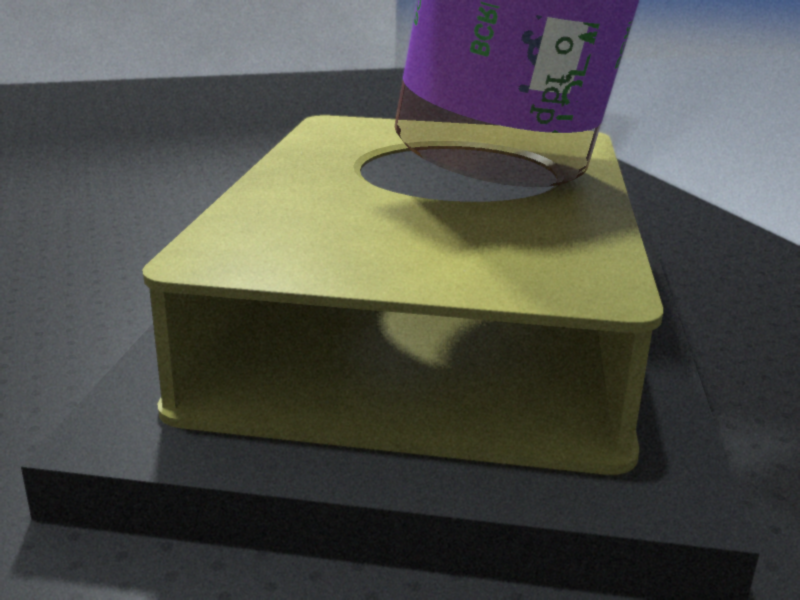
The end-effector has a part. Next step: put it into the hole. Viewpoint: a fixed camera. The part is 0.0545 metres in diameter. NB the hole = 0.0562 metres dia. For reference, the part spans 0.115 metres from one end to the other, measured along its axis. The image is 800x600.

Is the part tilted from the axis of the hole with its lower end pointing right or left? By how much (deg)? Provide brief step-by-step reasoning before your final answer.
Lower end at (489, 149)
30 mm back along its center line: (515, 41)
If it were straight, that would be at (497, 37)
The difference has a component of 18.4 px right
At about 3.84 px/mm, that's 18.4 / 3.84 = 4.8 mm
Its top leans asin(4.8 / 30) = 9° that way, so its lower end points left
Final answer: left, 9 degrees
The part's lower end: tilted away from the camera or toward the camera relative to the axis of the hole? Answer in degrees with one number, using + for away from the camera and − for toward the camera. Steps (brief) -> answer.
If it were straight, the part would be seen about 75° from end-on
It's seen about 72° from end-on
Its top leans 75 - 72 = 3° toward the camera, so its lower end points away from the camera
Final answer: 3
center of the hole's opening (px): (458, 167)
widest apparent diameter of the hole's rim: 197 px
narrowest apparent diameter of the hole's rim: 56 px
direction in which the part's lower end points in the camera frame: [-0.17, 0.86, 0.48]
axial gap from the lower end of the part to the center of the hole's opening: 6.7 mm
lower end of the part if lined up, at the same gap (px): (459, 144)
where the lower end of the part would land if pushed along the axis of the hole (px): (487, 172)
